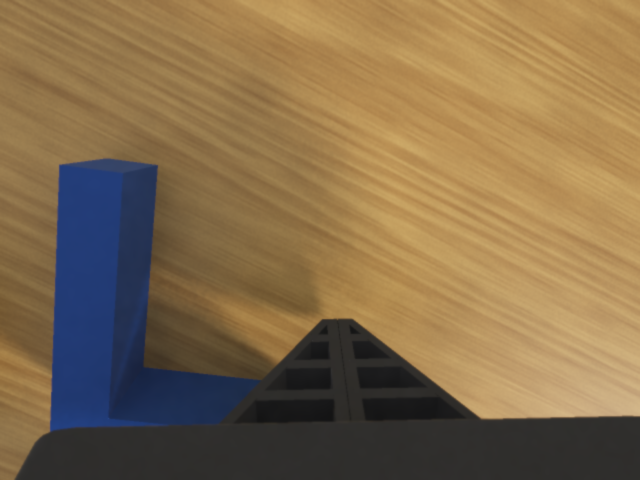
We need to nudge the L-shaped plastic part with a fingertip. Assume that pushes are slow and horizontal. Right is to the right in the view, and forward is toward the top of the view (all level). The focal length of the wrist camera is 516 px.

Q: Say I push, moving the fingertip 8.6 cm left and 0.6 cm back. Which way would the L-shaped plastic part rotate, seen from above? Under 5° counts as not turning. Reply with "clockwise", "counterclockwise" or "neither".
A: neither

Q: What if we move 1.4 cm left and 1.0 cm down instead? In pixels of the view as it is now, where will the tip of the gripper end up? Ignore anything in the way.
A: [292, 322]

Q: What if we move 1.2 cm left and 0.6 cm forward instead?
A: [300, 315]
